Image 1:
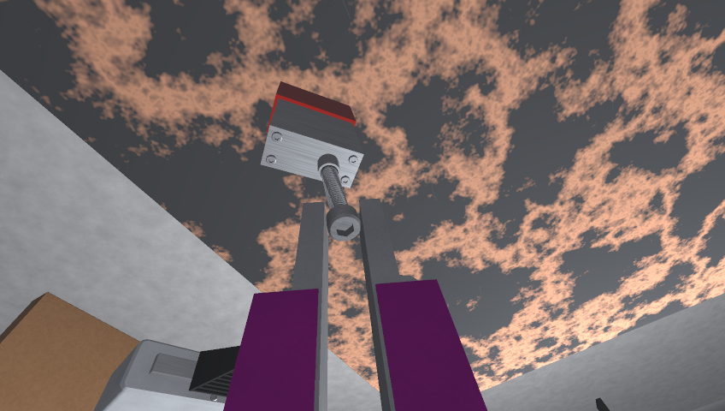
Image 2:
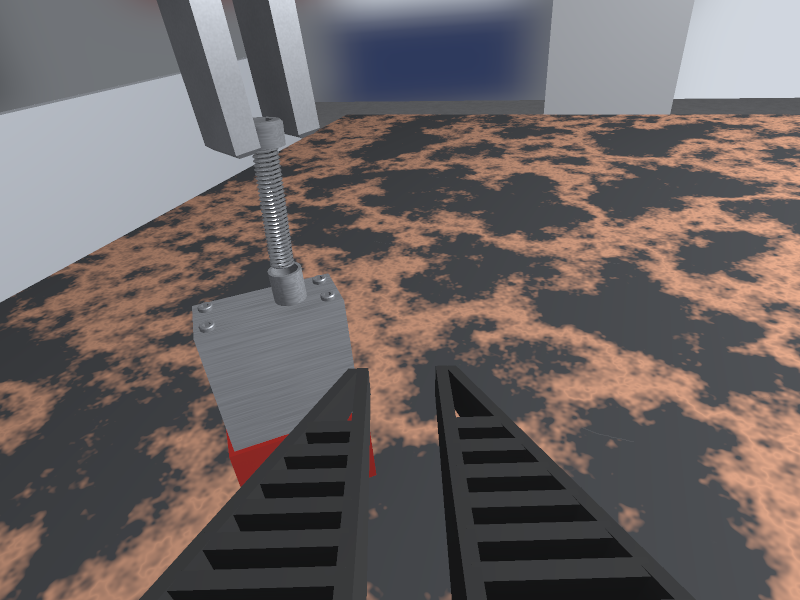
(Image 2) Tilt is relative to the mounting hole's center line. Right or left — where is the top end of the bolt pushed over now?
It is pushed over to the right.

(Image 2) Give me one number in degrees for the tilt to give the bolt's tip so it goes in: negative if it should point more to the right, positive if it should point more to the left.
-3°

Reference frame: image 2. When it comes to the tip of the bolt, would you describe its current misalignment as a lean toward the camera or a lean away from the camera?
Toward

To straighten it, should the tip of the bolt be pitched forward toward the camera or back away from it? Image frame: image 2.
The tip should be pitched back away from the camera.

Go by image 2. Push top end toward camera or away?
toward
